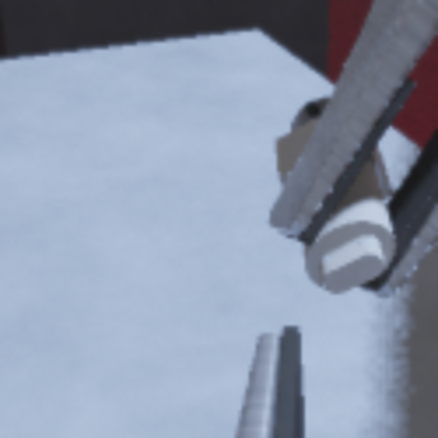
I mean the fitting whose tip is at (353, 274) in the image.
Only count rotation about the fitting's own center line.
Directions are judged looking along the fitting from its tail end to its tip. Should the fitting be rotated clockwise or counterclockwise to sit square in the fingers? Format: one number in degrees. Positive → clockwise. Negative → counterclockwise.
+25
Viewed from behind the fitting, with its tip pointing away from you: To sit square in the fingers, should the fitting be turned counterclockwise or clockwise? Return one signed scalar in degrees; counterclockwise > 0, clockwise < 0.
-25
